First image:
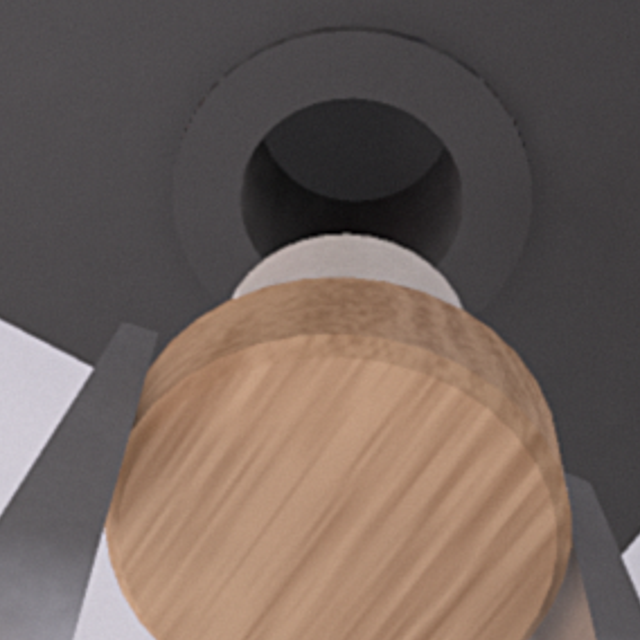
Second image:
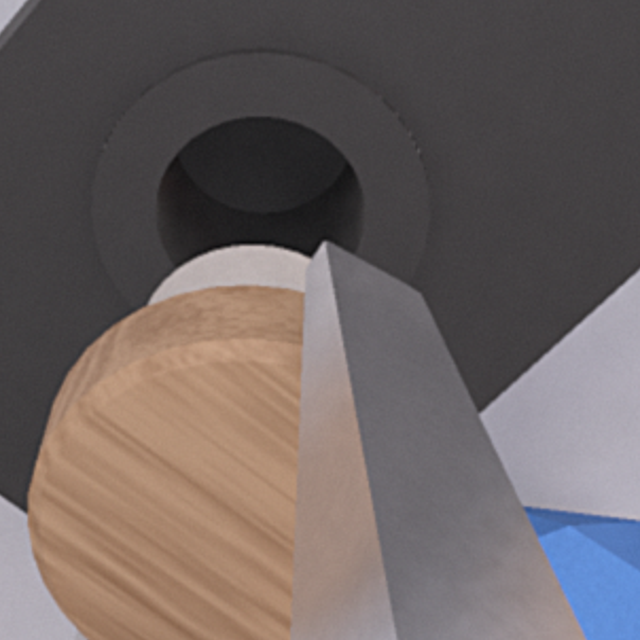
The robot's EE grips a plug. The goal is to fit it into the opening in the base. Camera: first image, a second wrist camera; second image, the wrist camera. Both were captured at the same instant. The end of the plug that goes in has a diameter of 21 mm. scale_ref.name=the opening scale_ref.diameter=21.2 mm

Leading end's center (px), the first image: [345, 346]
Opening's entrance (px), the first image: [351, 202]
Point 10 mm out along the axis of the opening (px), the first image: [349, 249]
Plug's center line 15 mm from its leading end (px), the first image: [340, 457]
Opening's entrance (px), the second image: [260, 214]
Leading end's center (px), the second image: [253, 350]
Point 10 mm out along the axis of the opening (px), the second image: [258, 258]
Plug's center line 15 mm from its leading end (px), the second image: [249, 454]
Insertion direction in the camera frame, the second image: [0.04, -0.39, 0.92]
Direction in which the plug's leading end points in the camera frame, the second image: [0.04, -0.39, 0.92]
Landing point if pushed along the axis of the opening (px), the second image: [259, 214]
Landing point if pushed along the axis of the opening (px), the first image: [351, 202]
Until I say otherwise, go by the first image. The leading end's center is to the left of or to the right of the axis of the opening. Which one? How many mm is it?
0 mm
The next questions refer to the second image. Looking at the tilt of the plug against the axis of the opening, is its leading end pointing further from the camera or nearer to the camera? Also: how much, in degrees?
0.0°
